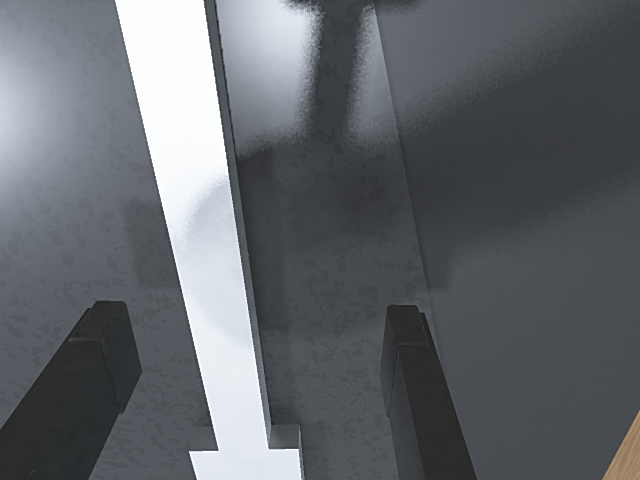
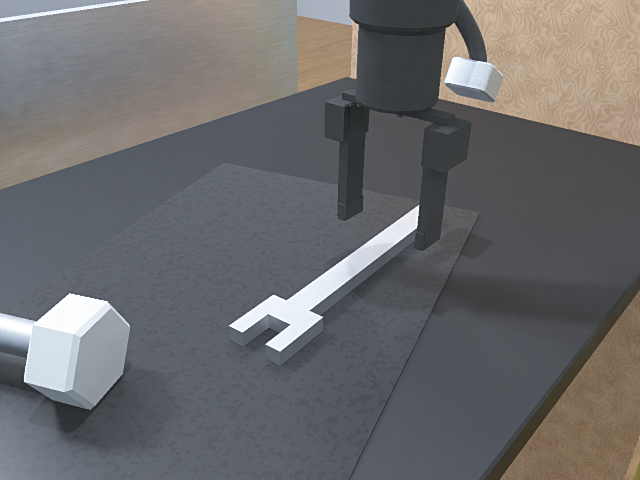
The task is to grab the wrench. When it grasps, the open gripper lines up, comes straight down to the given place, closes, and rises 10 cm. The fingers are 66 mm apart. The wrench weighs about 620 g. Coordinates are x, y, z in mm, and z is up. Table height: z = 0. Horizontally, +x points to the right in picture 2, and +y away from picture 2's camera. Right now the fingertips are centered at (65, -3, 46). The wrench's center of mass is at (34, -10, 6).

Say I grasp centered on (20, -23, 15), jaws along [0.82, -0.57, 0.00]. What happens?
The fingers miss it, and close on air.
